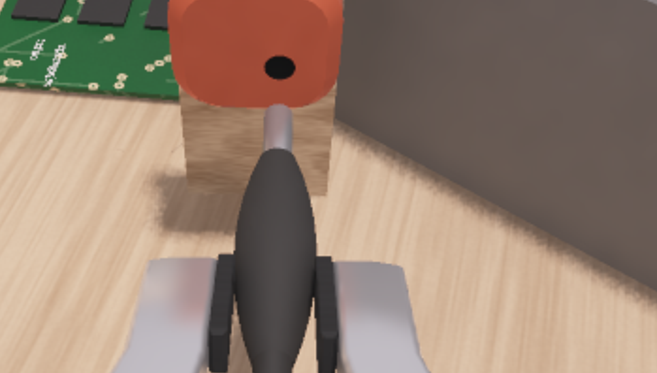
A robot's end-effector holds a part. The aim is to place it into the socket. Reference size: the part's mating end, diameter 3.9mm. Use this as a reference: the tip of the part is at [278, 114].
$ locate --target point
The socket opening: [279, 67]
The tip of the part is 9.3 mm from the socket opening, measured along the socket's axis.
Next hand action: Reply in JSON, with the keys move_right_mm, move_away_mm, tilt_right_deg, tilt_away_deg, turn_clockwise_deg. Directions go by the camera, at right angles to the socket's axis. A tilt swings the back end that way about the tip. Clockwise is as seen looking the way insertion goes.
{"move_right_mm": 0.0, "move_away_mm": -0.1, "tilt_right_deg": 0, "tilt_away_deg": 0, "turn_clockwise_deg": 0}
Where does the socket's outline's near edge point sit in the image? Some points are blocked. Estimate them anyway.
[280, 55]
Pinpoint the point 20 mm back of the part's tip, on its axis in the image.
[275, 229]
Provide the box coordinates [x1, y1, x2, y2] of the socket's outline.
[264, 55, 295, 79]
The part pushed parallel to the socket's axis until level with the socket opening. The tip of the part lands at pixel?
[279, 68]
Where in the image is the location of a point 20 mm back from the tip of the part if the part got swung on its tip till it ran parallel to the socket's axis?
[275, 229]
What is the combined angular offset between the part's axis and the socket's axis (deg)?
0
